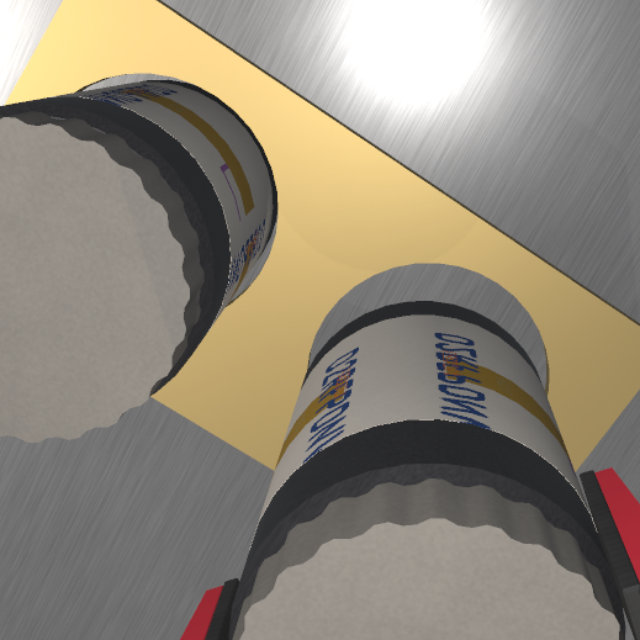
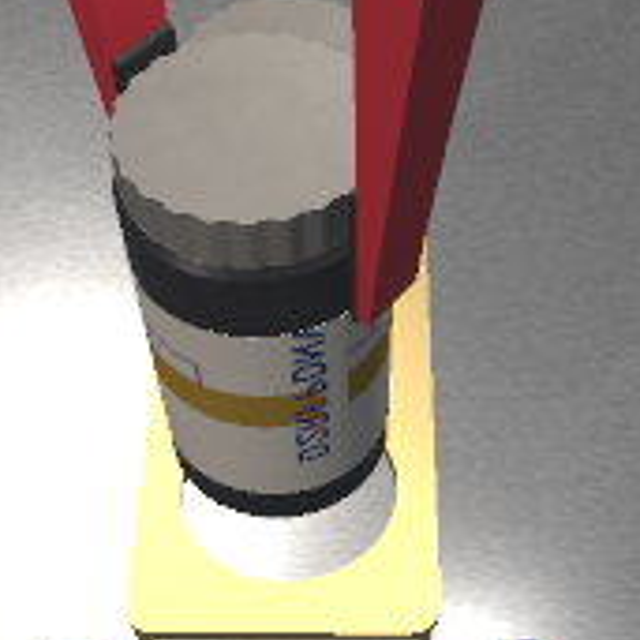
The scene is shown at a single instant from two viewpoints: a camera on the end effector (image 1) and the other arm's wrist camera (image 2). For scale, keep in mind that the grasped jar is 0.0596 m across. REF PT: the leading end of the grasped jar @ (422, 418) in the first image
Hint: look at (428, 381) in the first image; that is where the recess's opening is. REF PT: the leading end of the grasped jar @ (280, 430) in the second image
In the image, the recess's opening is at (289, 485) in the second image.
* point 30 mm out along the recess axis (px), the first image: (430, 423)
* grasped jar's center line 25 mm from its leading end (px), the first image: (423, 461)
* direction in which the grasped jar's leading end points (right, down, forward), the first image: [-0.02, -0.26, 0.96]
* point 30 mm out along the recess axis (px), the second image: (283, 427)
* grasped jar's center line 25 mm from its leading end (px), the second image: (274, 374)
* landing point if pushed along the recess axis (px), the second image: (285, 481)
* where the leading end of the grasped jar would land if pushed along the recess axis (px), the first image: (421, 381)
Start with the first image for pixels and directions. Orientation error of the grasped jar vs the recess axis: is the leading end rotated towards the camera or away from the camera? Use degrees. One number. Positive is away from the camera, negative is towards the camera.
0
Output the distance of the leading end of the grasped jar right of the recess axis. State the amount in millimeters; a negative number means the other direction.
-1.8
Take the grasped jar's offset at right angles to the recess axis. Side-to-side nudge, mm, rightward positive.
1.8 mm
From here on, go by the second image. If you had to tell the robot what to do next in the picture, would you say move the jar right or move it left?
I'd say move it right.
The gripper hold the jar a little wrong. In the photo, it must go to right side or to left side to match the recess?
Right side
